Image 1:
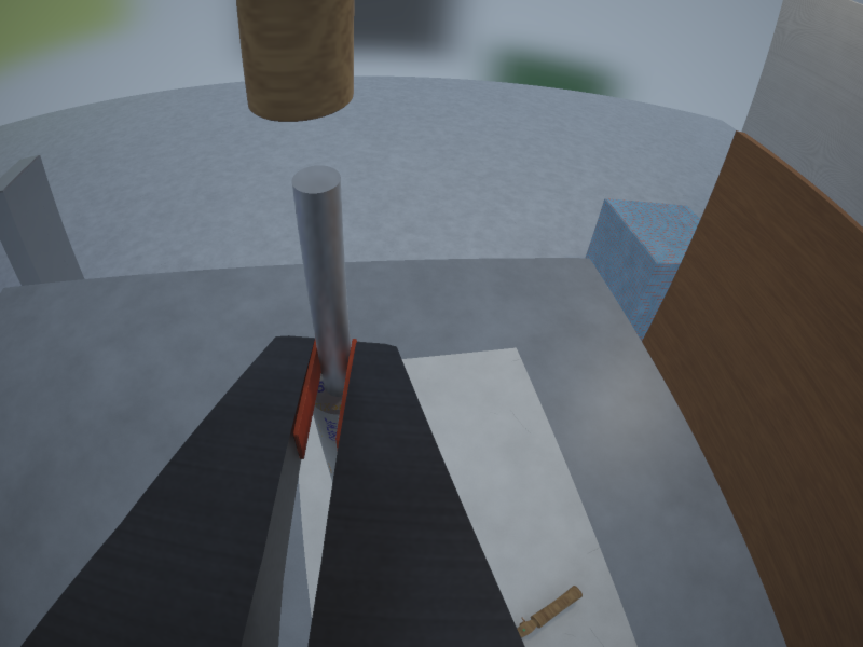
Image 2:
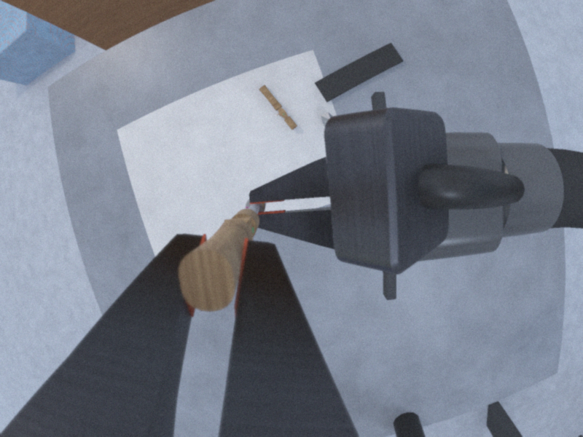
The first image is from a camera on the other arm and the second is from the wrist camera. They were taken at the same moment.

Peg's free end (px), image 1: (316, 178)
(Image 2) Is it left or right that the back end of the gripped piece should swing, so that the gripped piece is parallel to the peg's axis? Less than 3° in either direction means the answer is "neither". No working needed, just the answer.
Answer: neither
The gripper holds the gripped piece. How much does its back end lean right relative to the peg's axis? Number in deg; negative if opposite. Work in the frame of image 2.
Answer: -1
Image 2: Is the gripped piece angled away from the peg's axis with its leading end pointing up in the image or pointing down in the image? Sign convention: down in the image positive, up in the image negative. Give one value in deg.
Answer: -1
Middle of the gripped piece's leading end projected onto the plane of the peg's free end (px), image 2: (248, 218)
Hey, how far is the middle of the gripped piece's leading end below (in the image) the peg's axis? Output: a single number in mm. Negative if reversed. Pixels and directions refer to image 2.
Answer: 1.4
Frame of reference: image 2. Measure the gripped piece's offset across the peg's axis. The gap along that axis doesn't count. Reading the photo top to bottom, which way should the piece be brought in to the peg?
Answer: Toward the top
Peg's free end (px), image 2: (250, 215)
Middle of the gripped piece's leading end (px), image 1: (300, 99)
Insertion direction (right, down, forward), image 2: [-0.06, -0.12, 0.99]
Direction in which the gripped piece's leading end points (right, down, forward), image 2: [-0.04, -0.13, 0.99]
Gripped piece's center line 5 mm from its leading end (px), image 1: (297, 51)
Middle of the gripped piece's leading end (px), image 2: (246, 220)
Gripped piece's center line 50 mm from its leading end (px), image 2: (228, 248)
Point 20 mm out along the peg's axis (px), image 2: (247, 221)
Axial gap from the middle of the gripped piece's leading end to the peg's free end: 8.7 mm
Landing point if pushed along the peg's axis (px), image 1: (306, 172)
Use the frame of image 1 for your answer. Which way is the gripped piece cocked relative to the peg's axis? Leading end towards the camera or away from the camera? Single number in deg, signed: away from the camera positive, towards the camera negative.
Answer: -1
